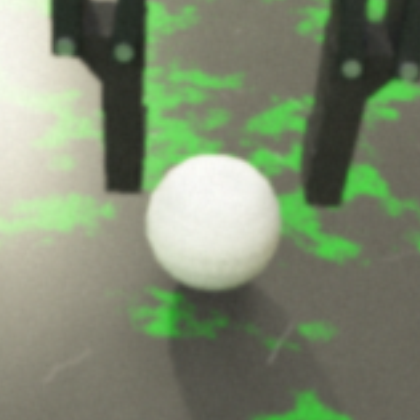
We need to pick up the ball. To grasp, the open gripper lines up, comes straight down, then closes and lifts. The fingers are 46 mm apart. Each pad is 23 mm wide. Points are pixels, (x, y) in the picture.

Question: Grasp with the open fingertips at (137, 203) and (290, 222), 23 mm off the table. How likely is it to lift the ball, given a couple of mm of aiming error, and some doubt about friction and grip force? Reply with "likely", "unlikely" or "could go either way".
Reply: likely
